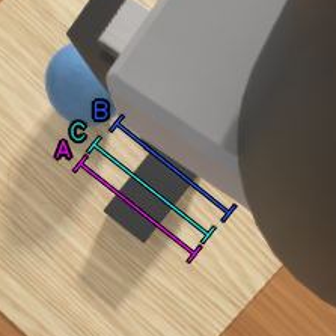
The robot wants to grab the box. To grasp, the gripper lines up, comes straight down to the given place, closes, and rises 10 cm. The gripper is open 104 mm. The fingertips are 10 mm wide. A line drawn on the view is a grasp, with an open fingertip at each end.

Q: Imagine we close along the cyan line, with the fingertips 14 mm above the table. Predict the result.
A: It's held firmly, and lifts cleanly.
